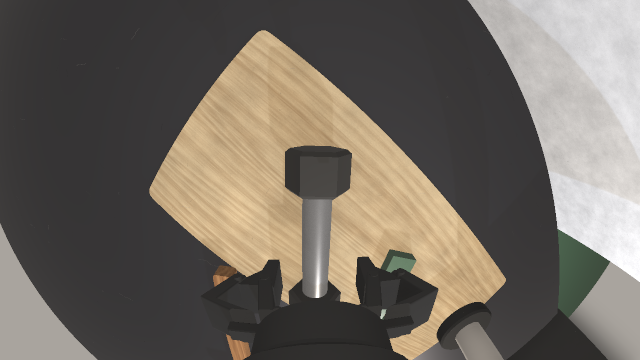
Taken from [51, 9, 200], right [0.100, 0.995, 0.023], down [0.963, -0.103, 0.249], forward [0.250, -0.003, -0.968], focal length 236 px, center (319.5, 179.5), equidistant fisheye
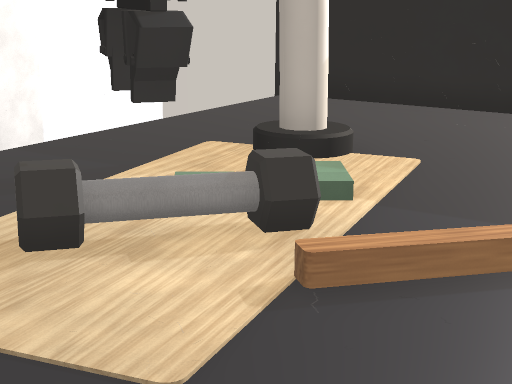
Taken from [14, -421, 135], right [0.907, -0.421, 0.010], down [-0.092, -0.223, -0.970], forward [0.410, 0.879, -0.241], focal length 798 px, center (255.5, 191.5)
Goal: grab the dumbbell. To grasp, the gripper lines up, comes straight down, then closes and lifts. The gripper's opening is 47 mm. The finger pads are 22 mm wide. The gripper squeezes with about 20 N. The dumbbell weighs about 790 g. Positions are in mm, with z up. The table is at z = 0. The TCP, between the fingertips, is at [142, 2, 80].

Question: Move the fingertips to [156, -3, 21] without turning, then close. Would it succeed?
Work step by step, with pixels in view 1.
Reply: Open fingertips: [286, 246] and [340, 244]
Their height above the table: 21 mm
Way in: clear.
The fingers overlap it by 13 mm from their tips.
Width at the pads: 24 mm
Once gripped, the pads press on it head-on.
Weight: about 790 g
Center of mass: [316, 246], 1 mm horizontally from the middle of where it's gripped
The pads can hold that.
Answer: Yes.

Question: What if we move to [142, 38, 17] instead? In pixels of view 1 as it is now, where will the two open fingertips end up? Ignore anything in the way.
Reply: [330, 226] and [383, 223]

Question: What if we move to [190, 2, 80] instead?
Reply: [293, 323] and [357, 320]

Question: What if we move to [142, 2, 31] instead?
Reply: [288, 237] and [346, 235]
